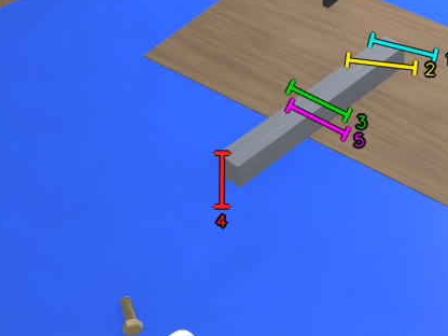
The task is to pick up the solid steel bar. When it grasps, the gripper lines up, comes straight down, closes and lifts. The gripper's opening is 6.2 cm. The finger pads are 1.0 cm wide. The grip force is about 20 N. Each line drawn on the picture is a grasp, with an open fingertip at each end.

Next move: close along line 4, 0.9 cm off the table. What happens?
A finger catches its edge, and pushes it aside.
